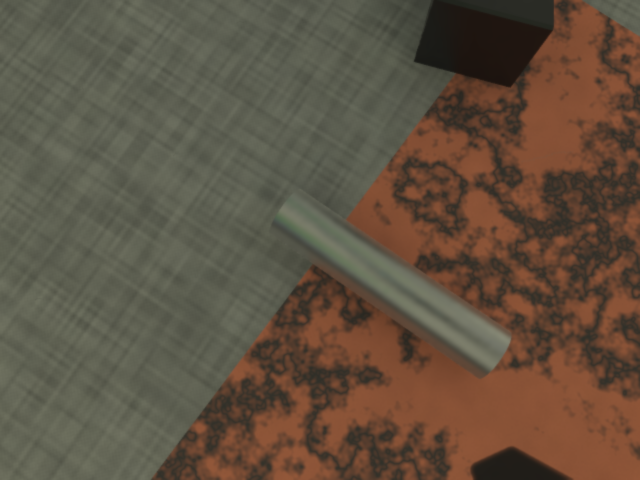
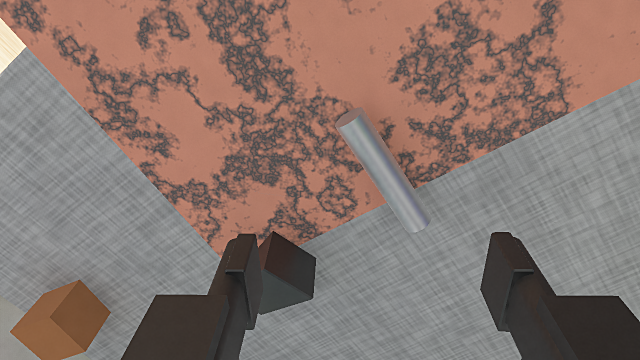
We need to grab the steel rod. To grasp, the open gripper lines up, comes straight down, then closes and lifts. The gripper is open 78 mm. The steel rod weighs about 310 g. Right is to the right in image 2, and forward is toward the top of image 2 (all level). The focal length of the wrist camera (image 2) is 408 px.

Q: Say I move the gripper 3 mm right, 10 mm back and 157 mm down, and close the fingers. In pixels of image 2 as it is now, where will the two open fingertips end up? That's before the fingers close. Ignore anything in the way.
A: (302, 127) and (414, 125)

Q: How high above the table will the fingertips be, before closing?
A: 8 mm

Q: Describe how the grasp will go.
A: It's held firmly, and lifts cleanly.

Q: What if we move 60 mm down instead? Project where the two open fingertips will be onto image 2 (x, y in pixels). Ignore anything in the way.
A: (281, 180) and (444, 178)

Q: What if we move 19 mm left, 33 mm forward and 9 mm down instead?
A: (201, 167) and (435, 164)
